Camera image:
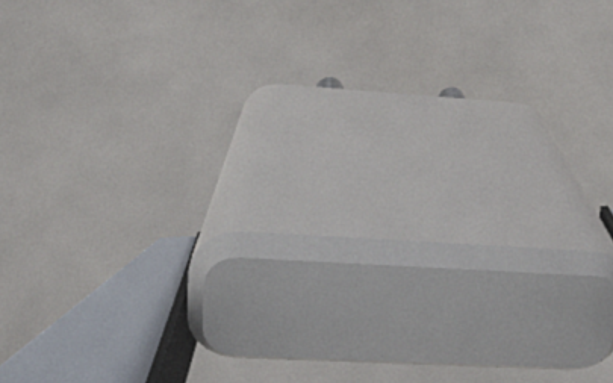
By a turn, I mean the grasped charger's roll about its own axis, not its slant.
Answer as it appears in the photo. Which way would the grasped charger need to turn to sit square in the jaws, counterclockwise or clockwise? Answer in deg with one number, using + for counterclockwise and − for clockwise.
8
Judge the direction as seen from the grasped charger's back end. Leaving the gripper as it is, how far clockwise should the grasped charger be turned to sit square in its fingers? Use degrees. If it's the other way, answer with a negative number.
-8
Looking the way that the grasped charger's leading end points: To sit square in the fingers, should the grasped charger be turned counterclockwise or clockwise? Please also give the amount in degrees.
Counterclockwise, 8°
